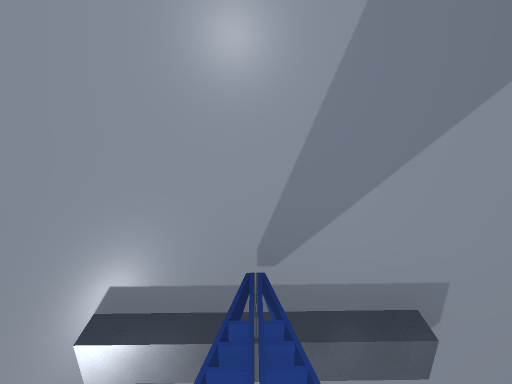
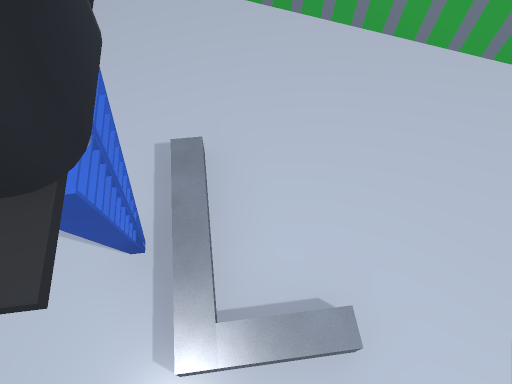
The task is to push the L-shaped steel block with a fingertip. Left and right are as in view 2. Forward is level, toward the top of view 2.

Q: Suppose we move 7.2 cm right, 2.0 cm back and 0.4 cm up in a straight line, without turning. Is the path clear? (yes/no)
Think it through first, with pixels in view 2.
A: Path of the gripper's tip: (138, 247) to (257, 278)
Height above the table: 0.7 cm to 1.2 cm
After 1.9 cm, a finger hits the L-shaped steel block at (173, 252).
Answer: no
